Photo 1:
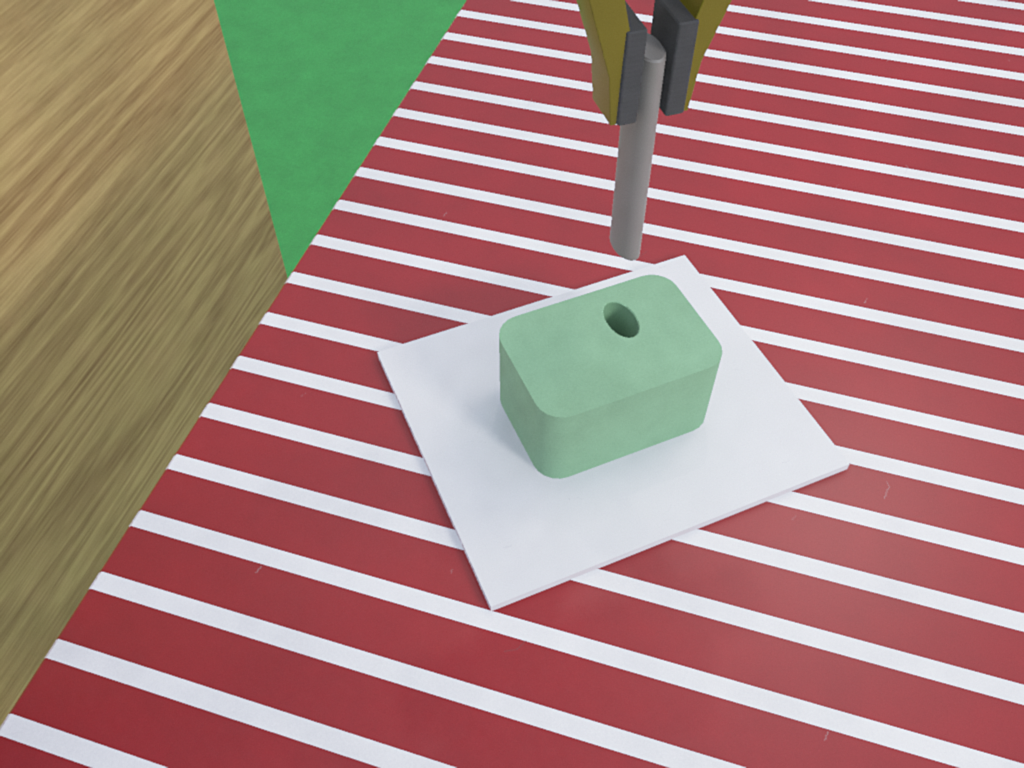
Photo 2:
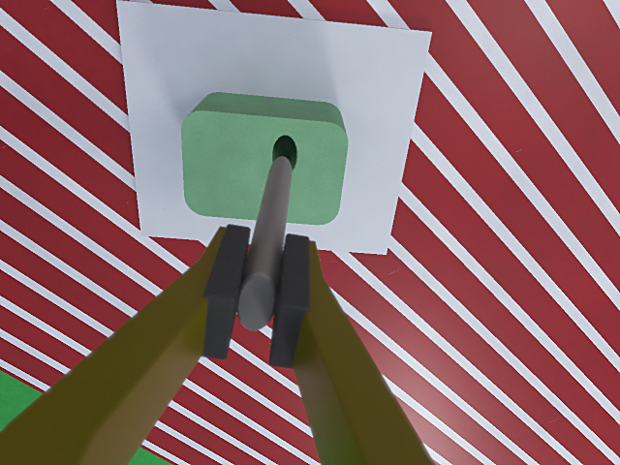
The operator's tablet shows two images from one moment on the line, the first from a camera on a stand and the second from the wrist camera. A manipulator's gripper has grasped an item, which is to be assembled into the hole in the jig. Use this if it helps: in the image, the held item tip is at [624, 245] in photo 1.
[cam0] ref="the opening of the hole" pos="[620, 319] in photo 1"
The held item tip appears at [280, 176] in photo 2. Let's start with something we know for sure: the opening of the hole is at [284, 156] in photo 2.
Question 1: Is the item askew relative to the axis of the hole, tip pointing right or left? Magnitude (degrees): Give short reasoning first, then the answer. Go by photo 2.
Tip at [280, 176]
50 mm back along its center line: [269, 231]
If it were straight, that would be at [271, 231]
The difference has a component of 1.8 px left
At about 2.91 px/mm, that's 1.8 / 2.91 = 0.6 mm
Its back end leans asin(0.6 / 50) = 1° that way, so its tip points right
Final answer: 1 degree right
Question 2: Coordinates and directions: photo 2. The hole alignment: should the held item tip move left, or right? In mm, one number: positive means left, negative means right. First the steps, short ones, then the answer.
Tip at [280, 176], hole at [284, 156]
Gap along the axis ≈ 40.1 mm
Pushed straight in, it lands at [284, 148]
Its miss has a component of 1.2 px left
Scale that way ≈ 1.91 px/mm
Offset = 1.2 / 1.91 = 0.6 mm
Final answer: -0.6
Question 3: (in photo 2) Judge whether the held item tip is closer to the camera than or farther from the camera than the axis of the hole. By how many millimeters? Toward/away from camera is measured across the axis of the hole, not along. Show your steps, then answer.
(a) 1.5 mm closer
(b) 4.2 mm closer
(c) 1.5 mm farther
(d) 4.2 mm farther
Photo 2: tip at [280, 176], hole at [284, 156]
Photo 1: tip at [624, 245], hole at [620, 319]
Let g be the gap along the axis, d the offset away from photo 2's camera, and s the offset to the right in photo 2
s ≈ -0.6 mm
In photo 2 it looks 9.3 mm out along the axis: 0.33 g + 0.94 d = 9.3
In photo 1 it looks 29.8 mm out along the axis: 0.68 g - 0.64 d + 0.35 s = 29.8
Solving: g = 40.2 mm, d = -4.2 mm
Final answer: b
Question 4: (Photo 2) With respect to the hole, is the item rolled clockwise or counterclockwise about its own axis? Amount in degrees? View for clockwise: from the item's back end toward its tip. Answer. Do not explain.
5 degrees clockwise
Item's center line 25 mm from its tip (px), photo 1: [629, 198]
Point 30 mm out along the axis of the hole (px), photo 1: [627, 269]
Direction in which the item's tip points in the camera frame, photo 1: [0.02, 0.62, 0.78]
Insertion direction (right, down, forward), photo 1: [0.00, 0.63, 0.78]
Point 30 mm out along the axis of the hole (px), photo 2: [281, 177]
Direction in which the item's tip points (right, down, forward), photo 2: [0.01, -0.48, 0.88]
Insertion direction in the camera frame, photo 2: [0.00, -0.48, 0.88]
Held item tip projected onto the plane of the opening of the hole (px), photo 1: [615, 312]
